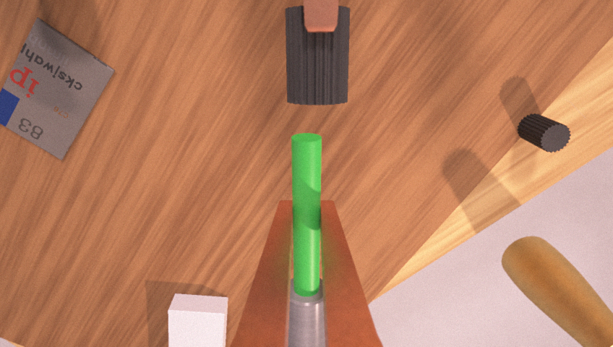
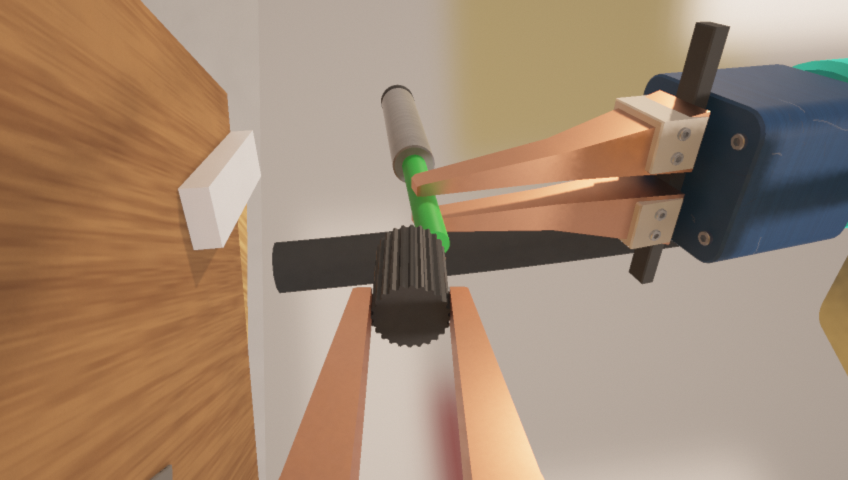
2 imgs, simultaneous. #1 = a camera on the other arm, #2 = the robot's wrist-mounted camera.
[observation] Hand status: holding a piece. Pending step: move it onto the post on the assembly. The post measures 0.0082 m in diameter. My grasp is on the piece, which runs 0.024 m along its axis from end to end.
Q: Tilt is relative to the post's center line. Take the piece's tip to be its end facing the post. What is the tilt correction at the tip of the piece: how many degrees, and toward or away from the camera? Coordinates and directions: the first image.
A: 6° away from the camera
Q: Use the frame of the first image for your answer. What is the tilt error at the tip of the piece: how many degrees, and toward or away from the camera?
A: 6° toward the camera
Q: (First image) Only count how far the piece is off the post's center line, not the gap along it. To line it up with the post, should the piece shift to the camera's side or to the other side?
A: the camera's side
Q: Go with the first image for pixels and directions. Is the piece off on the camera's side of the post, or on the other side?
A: the other side
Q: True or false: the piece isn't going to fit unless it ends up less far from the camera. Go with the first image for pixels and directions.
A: True
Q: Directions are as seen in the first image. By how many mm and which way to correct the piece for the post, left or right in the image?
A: 2.9 mm left
